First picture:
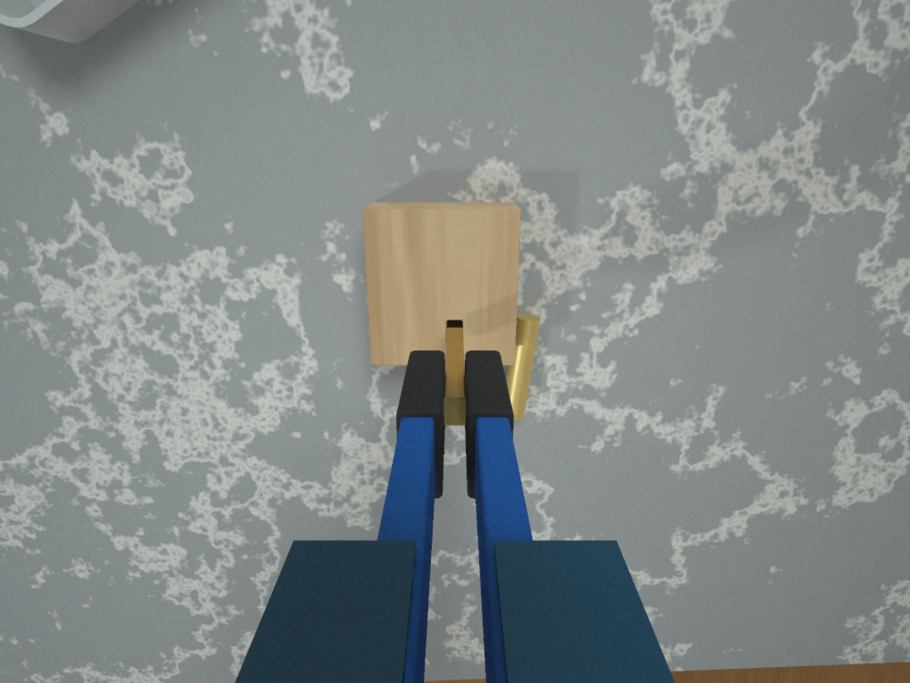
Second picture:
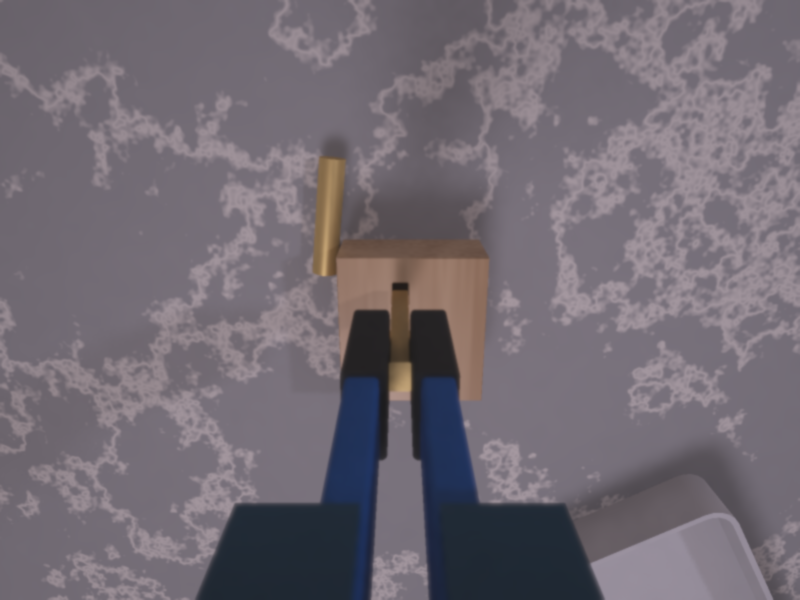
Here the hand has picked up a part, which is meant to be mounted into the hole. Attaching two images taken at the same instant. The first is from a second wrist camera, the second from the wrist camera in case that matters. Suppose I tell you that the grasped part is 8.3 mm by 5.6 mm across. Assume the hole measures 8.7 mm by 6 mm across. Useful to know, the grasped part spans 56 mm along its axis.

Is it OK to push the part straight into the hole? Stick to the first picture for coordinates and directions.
Yes. It's lined up and straight, so slide it straight in.

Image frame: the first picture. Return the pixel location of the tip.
(455, 338)

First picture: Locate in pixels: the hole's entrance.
(454, 331)

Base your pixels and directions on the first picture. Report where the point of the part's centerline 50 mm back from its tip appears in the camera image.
(455, 400)

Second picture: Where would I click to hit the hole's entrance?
(400, 294)

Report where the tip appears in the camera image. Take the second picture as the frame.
(400, 301)

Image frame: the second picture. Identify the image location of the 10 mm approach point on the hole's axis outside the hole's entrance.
(400, 303)

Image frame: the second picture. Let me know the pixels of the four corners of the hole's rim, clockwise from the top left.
(391, 282), (408, 282), (408, 305), (391, 305)

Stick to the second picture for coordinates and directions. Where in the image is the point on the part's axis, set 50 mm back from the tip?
(400, 366)

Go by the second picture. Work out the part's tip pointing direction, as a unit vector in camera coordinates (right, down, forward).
[0.00, -0.34, 0.94]

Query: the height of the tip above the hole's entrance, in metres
0.0079 m

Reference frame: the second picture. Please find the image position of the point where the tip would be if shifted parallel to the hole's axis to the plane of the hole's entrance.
(400, 294)

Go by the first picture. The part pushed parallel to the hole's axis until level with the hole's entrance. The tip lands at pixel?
(454, 331)
